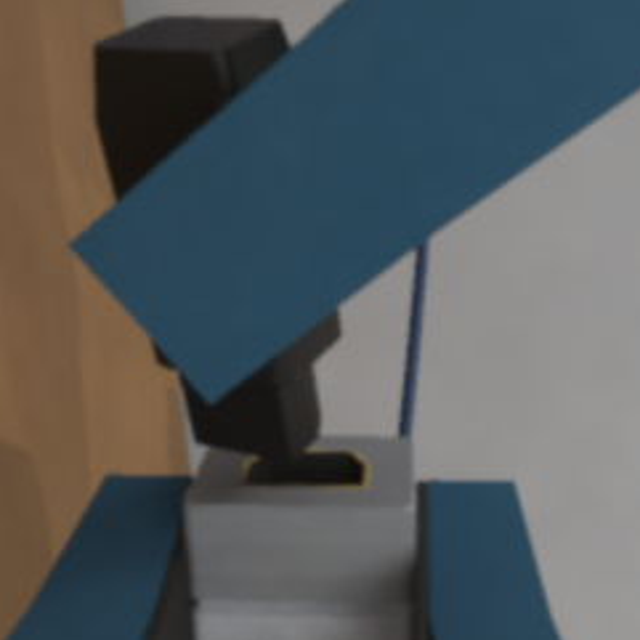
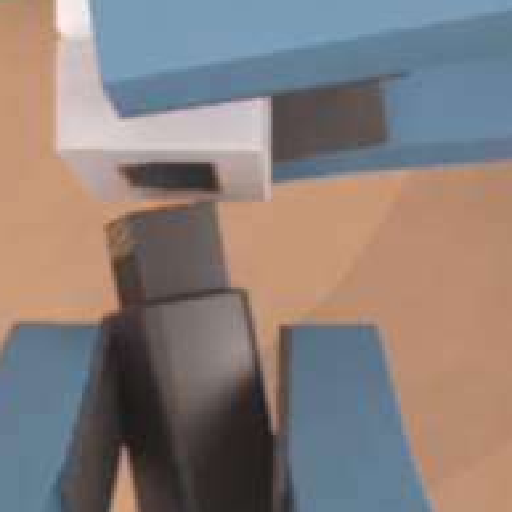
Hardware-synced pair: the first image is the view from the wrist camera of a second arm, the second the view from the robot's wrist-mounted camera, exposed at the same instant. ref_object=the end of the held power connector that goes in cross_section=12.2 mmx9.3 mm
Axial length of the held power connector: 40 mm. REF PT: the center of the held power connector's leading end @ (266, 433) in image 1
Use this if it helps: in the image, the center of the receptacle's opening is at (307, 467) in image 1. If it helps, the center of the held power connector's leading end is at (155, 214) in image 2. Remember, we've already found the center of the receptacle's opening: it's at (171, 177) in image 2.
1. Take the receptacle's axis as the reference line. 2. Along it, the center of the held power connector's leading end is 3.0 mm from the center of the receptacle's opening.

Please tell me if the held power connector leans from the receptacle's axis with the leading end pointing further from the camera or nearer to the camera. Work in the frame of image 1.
Further

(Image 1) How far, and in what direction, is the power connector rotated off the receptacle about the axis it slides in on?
26.5 degrees clockwise

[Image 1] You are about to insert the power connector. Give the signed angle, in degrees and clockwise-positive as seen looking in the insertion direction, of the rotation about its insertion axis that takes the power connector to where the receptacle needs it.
-26.5°

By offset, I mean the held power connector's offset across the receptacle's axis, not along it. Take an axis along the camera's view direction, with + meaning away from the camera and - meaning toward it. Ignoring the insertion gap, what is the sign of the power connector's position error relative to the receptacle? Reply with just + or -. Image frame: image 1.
+

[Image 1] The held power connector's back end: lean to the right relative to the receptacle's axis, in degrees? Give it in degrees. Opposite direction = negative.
-7.2

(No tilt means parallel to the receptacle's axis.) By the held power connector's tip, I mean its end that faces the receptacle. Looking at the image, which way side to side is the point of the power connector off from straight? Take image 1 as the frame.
Right
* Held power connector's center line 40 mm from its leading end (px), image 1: (188, 36)
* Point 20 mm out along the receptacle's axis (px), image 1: (301, 280)
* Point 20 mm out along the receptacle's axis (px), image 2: (169, 364)
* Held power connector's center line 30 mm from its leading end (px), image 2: (204, 480)
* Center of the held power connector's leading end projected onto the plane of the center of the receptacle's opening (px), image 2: (155, 187)
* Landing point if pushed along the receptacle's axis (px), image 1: (267, 459)
